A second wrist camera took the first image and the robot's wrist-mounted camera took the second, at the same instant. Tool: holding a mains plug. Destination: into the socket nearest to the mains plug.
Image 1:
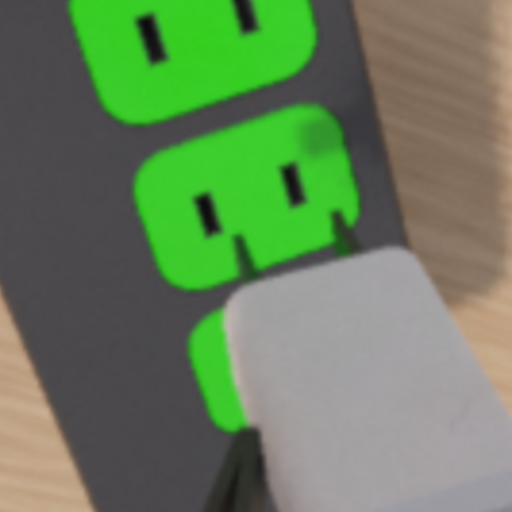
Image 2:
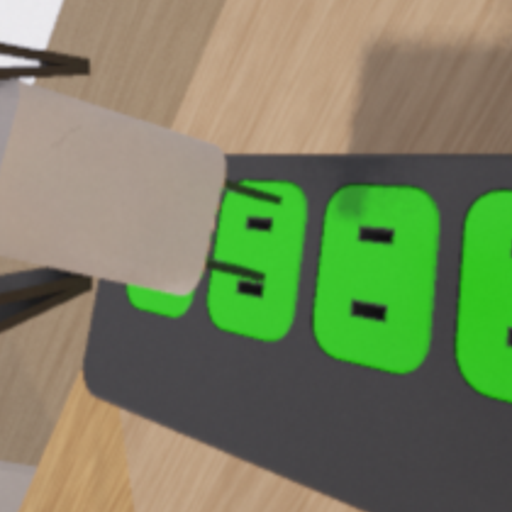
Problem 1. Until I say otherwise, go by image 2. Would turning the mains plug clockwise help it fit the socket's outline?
No.
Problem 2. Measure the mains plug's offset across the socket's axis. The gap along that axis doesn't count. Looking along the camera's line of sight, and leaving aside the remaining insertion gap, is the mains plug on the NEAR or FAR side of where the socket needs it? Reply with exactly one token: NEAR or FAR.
FAR
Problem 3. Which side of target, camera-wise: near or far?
Far.
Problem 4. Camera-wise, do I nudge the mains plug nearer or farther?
nearer
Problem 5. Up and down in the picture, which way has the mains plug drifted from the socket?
Up
